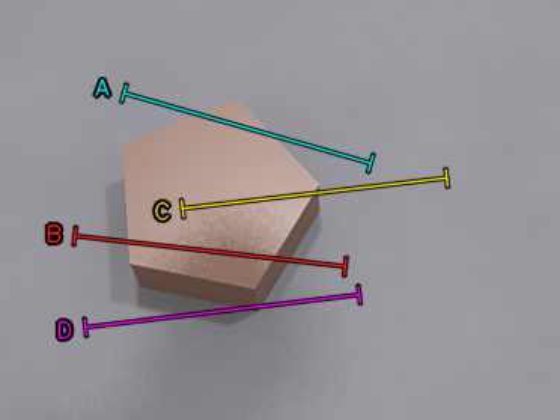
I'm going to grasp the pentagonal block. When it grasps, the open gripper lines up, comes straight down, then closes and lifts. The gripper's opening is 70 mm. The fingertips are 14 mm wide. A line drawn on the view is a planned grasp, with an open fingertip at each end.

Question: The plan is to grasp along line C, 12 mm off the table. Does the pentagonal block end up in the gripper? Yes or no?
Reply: No
